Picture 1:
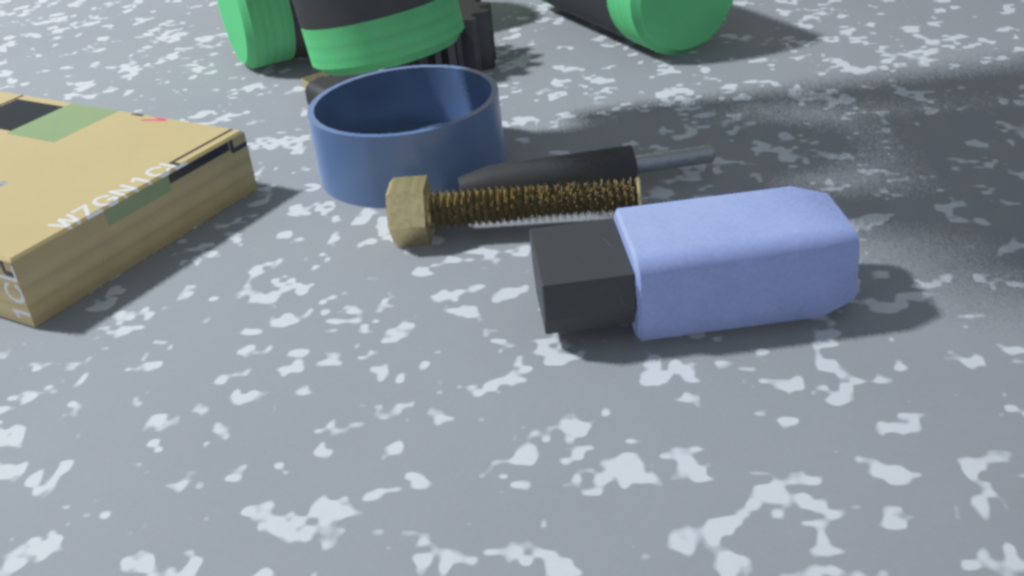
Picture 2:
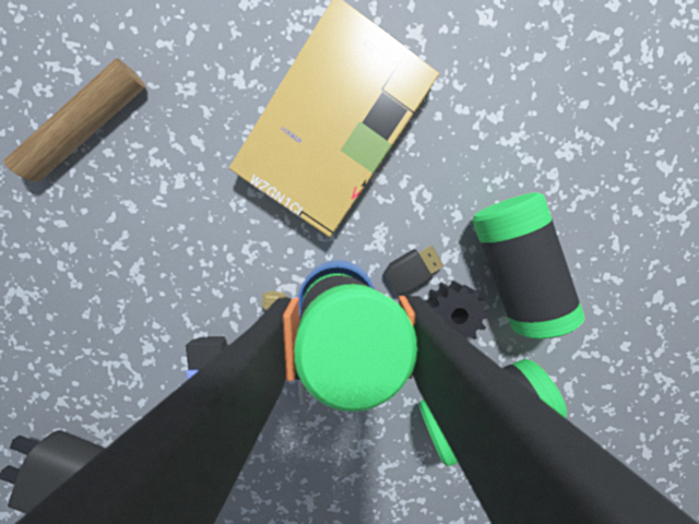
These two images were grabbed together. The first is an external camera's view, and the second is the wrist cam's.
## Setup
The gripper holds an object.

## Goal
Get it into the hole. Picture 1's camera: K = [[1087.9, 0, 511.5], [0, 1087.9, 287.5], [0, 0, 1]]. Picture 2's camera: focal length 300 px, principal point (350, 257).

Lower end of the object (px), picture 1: (390, 53)
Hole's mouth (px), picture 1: (402, 98)
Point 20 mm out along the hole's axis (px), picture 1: (389, 12)
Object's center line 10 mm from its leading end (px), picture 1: (378, 9)
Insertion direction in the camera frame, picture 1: [0.10, 0.85, 0.51]
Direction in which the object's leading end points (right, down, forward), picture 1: [0.22, 0.89, 0.40]
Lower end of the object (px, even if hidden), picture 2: (336, 307)
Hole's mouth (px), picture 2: (337, 304)
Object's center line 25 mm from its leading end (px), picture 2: (341, 318)
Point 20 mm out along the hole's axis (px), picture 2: (335, 315)
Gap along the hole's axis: 10.8 mm
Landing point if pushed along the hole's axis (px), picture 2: (337, 302)
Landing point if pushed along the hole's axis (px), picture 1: (397, 98)

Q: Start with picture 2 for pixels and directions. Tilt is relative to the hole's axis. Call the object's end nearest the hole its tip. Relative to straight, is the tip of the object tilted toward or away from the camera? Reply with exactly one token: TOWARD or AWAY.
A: AWAY

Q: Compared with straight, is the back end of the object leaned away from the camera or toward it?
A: Toward the camera

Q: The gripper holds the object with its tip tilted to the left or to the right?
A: The tip is tilted to the left.

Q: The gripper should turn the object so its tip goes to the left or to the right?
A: So the tip goes to the right.

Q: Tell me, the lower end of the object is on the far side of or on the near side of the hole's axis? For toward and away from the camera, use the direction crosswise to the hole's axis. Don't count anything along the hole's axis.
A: Near side

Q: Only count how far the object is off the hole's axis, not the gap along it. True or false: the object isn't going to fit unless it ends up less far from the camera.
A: False
